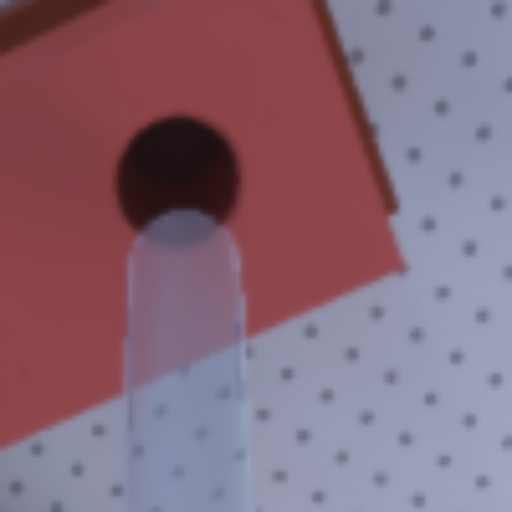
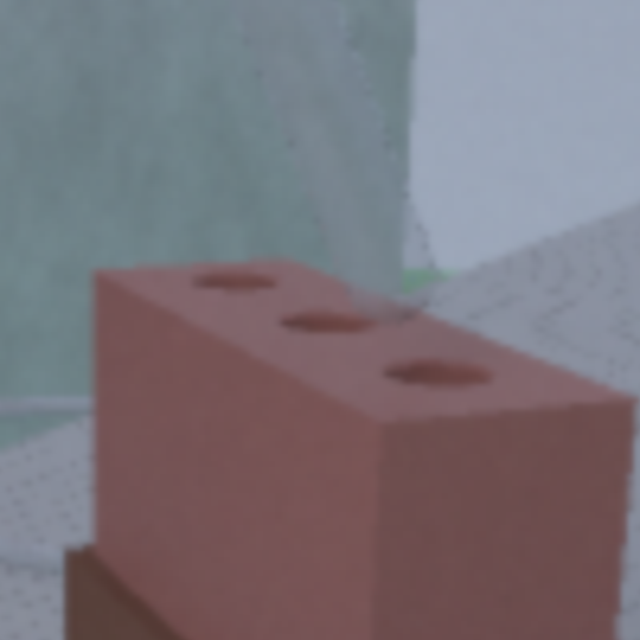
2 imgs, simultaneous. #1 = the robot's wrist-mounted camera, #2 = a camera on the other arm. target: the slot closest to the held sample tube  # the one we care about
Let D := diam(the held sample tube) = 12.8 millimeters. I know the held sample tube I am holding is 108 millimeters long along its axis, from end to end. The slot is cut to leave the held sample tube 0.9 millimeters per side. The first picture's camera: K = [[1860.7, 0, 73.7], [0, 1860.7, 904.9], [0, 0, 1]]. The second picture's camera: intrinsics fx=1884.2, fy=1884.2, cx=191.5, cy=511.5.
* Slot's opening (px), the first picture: (177, 184)
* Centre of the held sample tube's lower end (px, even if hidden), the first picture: (183, 239)
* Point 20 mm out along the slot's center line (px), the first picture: (179, 213)
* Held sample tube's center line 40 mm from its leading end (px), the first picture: (187, 468)
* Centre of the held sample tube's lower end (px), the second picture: (406, 318)
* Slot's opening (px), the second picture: (438, 372)
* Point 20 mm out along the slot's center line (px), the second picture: (446, 228)
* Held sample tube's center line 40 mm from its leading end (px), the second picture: (299, 39)
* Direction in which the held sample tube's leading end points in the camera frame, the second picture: [0.38, 0.88, 0.27]
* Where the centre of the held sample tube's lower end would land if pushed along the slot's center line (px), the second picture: (403, 373)
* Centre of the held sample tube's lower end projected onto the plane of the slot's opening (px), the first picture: (182, 227)

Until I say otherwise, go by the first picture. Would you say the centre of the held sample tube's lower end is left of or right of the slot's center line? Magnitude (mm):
Right, 0.7 mm

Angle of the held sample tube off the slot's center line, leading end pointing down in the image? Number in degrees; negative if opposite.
-23

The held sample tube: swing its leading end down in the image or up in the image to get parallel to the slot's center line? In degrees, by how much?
Down, 23 deg

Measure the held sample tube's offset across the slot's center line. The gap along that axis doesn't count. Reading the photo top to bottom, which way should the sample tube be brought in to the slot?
Toward the top

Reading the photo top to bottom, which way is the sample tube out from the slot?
Toward the bottom
